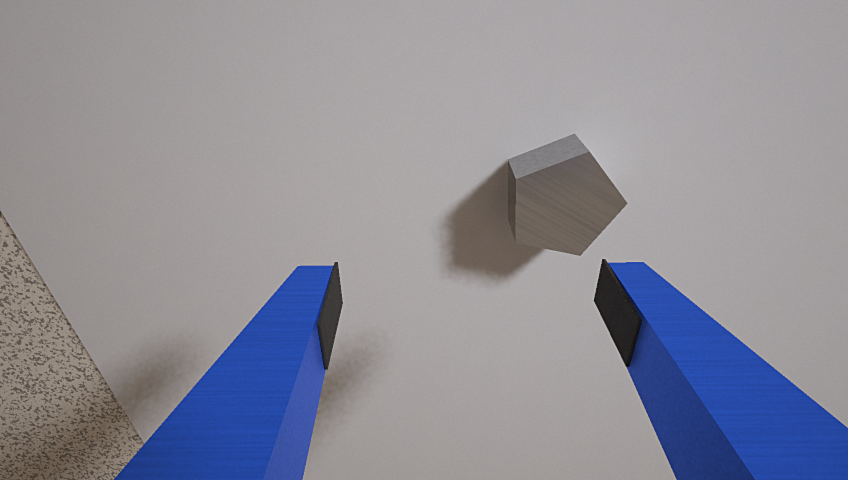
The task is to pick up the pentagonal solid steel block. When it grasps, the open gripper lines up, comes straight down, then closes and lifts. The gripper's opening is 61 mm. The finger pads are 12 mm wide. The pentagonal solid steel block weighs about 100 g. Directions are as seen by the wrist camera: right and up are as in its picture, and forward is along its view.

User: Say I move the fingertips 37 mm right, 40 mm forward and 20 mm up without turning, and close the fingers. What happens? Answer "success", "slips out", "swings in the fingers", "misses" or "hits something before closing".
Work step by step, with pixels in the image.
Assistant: Open fingertips: [477, 210] and [668, 208]
Their height above the table: 9 mm
Way in: clear.
The fingers overlap it by 7 mm from their tips.
Width at the pads: 33 mm
Once gripped, the pads press on it head-on.
Weight: about 100 g
Center of mass: [559, 196], 4 mm horizontally from the middle of where it's gripped
The pads can hold that.
Answer: success

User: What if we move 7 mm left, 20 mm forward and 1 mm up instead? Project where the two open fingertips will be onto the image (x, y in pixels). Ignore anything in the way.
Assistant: [326, 271] and [545, 269]

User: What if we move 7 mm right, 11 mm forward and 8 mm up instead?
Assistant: [374, 248] and [609, 245]
